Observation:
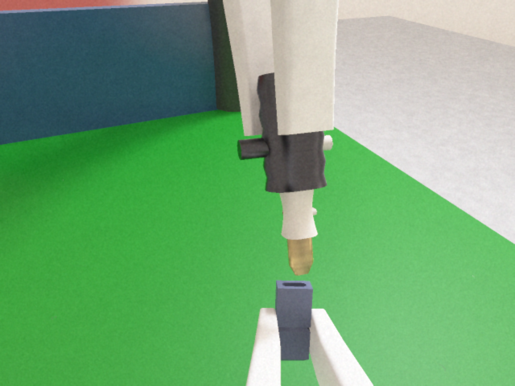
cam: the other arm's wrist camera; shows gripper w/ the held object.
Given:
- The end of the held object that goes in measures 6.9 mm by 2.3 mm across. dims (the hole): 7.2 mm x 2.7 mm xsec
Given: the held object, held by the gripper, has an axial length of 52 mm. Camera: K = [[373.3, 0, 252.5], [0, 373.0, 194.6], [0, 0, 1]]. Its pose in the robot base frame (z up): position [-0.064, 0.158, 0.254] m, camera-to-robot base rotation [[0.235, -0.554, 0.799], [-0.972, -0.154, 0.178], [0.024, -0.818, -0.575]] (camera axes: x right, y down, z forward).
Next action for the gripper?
Tilt the held object's rear end 7° right, pivoting on its tip. Roll it 12° clockwise, as seen from its rear end. Shift the held object 2.0 mm left and 8.7 mm away from the camera. Then slide it straight in.
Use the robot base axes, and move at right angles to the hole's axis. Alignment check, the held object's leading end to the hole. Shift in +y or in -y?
+y
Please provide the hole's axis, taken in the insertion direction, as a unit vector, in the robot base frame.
[-0.41, -0.09, -0.91]
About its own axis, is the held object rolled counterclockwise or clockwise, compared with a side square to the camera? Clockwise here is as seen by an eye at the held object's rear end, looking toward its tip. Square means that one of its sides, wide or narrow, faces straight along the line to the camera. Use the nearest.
Counterclockwise
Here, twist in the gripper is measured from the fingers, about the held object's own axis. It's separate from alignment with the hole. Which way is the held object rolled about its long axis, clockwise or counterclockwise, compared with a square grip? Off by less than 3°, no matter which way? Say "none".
Clockwise
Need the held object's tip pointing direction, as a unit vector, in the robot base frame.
[-0.37, -0.20, -0.91]
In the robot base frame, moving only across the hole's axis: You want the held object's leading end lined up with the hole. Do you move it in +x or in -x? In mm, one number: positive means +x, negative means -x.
7.7
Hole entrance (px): [294, 284]
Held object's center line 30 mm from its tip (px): [294, 163]
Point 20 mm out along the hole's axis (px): [297, 219]
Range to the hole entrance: 11.5 cm
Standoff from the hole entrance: 7.1 mm
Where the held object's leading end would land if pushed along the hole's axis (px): [300, 298]
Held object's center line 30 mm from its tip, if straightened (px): [307, 162]
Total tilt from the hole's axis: 7°
